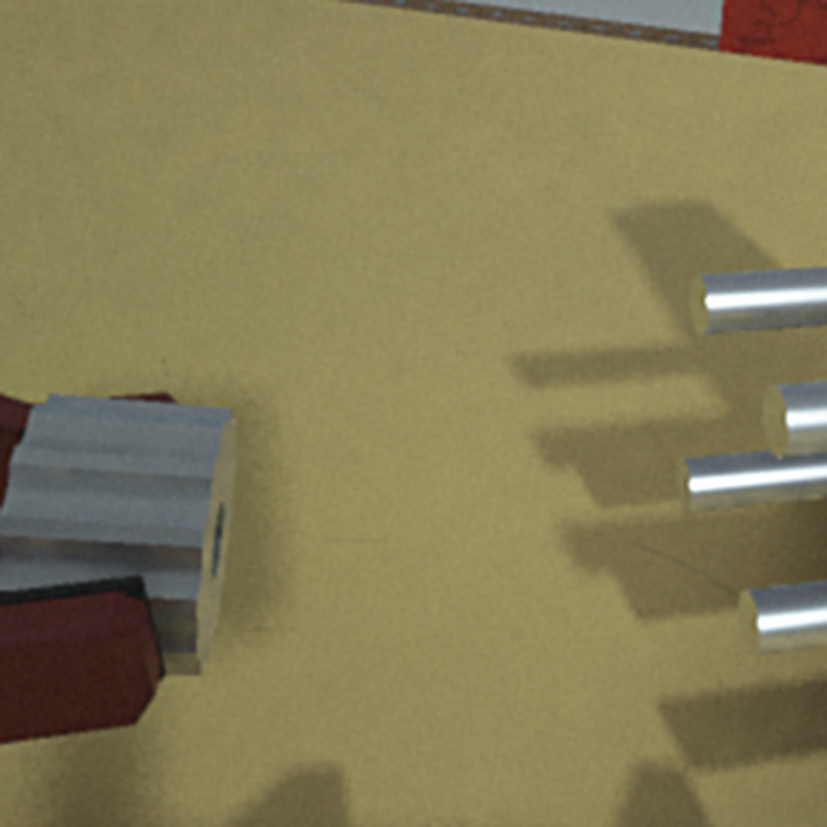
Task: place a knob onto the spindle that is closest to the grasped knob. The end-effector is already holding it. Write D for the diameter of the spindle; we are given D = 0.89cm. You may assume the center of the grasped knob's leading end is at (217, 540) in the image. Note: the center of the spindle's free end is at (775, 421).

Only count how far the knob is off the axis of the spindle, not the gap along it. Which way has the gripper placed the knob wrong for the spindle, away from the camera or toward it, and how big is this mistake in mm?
Away from the camera, 5 mm.
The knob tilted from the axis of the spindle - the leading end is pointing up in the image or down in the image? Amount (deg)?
down, 9.8 deg
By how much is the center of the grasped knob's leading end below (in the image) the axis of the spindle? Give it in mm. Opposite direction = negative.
8
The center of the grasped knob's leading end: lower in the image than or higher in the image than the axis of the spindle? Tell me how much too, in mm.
lower, 8 mm
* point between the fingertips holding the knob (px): (172, 535)
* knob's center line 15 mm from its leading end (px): (79, 531)
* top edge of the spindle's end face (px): (771, 385)
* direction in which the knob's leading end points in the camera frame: [0.97, 0.10, 0.21]
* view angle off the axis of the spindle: 69.9 deg
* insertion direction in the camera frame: [0.98, -0.08, 0.19]
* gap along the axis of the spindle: 67 mm
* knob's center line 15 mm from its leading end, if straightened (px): (79, 554)
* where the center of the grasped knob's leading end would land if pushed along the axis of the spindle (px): (768, 483)
